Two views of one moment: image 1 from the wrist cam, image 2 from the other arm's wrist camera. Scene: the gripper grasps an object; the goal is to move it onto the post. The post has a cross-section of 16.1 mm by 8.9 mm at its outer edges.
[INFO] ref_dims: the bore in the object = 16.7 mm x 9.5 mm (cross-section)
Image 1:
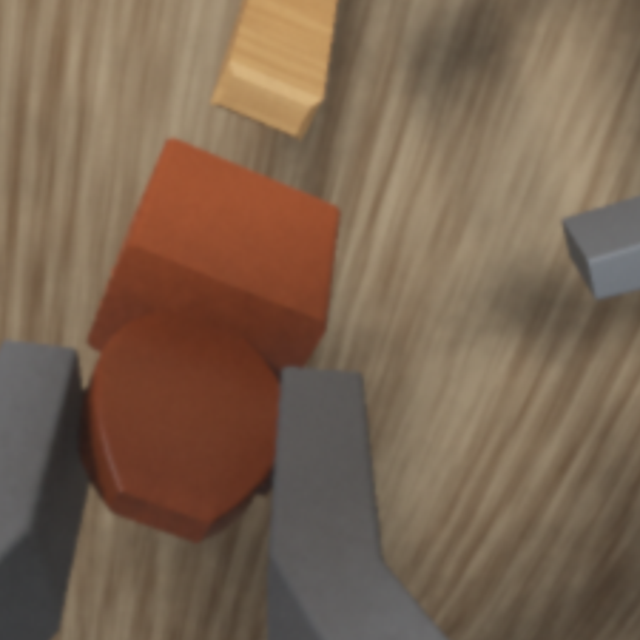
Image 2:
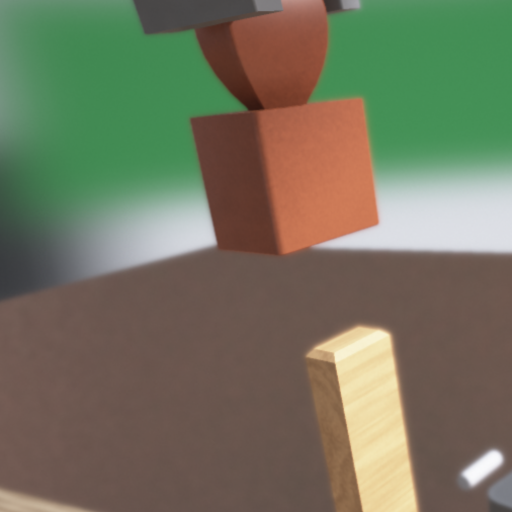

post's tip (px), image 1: (264, 105)
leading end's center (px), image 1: (232, 221)
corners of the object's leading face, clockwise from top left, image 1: (168, 133), (344, 207), (290, 300), (125, 233)
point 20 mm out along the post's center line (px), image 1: (248, 177)
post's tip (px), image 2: (347, 338)
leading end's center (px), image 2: (301, 236)
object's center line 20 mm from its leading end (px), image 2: (282, 134)
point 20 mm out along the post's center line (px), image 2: (330, 244)
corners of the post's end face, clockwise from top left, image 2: (313, 348), (358, 326), (379, 329), (334, 352)
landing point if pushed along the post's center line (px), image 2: (319, 334)
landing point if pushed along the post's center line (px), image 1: (249, 143)
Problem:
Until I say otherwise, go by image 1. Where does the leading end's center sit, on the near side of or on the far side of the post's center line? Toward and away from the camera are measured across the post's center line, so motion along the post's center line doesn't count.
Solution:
far side
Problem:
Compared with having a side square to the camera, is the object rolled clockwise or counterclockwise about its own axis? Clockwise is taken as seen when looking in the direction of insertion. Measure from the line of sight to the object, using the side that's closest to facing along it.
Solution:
clockwise
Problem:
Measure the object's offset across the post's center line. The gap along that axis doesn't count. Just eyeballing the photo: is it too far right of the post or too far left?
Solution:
It's too far left.
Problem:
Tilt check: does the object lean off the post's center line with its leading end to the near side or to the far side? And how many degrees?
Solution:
0°
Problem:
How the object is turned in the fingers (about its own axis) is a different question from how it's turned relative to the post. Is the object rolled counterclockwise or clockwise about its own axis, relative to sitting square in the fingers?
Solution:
clockwise
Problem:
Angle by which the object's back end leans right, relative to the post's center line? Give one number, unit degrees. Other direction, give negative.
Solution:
-1
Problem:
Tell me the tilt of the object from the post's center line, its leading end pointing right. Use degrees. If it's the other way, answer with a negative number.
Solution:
1
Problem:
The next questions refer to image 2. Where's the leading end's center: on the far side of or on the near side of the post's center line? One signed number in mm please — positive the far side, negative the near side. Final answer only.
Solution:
5.5
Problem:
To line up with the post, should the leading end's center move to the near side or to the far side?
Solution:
near side
